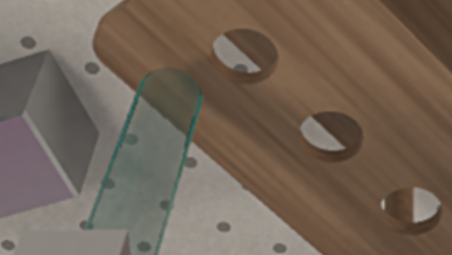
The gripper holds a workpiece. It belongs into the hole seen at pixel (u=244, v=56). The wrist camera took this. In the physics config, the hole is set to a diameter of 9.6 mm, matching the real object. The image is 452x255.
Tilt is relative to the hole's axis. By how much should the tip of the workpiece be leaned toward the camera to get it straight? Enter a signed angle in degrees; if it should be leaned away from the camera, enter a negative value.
6°
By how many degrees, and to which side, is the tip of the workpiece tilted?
2° to the right
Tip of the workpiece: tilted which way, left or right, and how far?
2° to the right
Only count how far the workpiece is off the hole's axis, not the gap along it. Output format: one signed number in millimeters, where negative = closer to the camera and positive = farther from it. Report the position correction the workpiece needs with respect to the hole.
-2.4
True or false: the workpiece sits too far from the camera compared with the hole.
True
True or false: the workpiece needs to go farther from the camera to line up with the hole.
False
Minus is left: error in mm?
-8.8 mm
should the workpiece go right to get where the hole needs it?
yes
